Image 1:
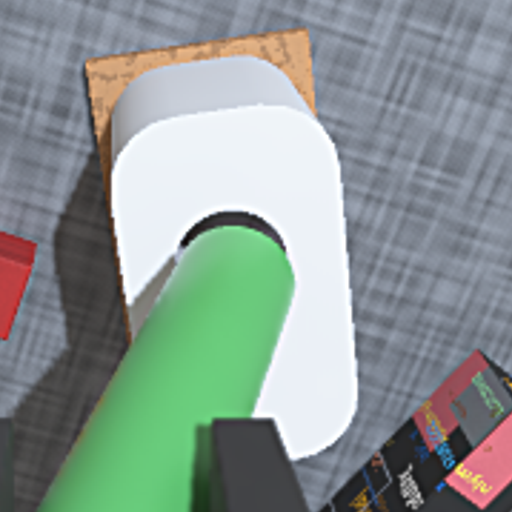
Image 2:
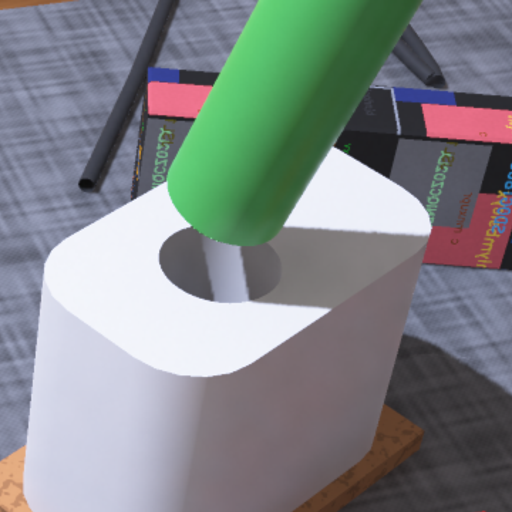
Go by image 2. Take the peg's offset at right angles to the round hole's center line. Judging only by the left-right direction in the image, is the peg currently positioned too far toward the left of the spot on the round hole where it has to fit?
Yes
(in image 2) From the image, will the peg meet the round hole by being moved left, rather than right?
No
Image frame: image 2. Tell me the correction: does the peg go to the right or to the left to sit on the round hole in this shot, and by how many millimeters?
To the right, 1.4 millimeters
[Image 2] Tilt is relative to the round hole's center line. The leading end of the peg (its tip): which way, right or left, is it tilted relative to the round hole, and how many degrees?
Left, 15°
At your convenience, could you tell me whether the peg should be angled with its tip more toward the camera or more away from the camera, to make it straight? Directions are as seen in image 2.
Toward
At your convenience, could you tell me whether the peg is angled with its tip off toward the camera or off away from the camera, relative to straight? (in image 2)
Away
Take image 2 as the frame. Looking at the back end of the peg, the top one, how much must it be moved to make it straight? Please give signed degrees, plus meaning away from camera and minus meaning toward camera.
+7°
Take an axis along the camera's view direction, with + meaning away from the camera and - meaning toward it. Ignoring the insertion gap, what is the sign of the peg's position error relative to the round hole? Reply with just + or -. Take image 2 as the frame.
-
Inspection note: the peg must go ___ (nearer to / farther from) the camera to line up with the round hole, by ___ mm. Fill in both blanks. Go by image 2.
Farther from, 1.5 mm
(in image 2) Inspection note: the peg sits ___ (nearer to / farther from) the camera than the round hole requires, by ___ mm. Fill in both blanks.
Nearer to, 1.5 mm
